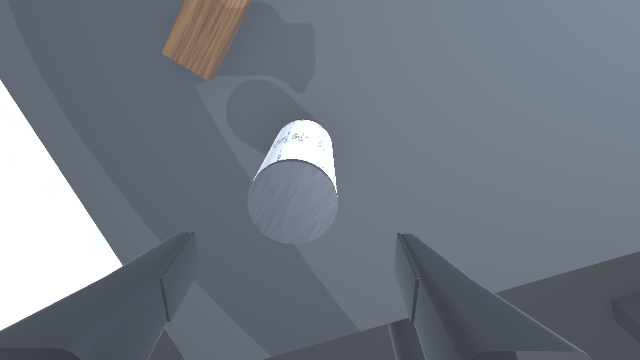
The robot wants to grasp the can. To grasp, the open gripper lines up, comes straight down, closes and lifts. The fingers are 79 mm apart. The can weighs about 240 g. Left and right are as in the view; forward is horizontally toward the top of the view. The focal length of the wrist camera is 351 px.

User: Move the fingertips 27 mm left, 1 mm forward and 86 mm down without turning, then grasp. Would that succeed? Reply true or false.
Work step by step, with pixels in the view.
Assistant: Open fingertips: [199, 176] and [325, 176]
Their height above the table: 114 mm
Way in: a finger hits the can at [327, 202].
Answer: false
